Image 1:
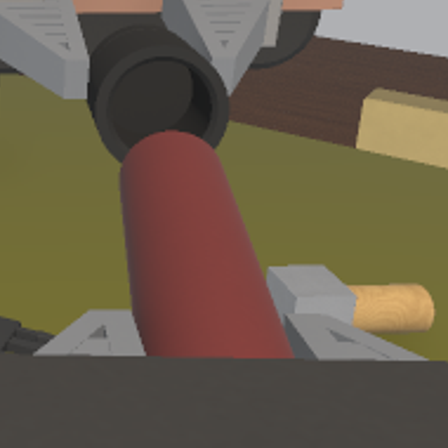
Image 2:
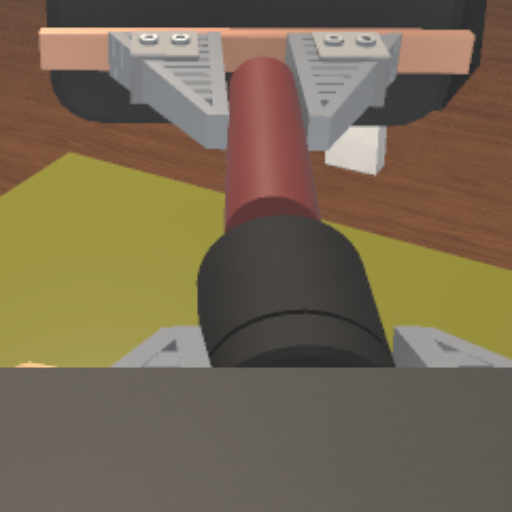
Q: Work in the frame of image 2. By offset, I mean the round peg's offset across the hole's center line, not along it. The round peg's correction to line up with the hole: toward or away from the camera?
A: Toward
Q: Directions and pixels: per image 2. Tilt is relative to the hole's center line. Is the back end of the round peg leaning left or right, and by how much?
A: Right, 3°
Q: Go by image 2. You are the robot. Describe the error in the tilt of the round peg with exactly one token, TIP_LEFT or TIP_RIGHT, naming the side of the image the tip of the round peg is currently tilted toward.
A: TIP_LEFT
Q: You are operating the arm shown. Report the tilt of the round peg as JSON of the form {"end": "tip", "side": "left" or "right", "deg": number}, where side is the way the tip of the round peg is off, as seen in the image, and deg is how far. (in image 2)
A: {"end": "tip", "side": "left", "deg": 3}
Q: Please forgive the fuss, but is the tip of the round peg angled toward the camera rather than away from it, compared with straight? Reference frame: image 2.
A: Yes
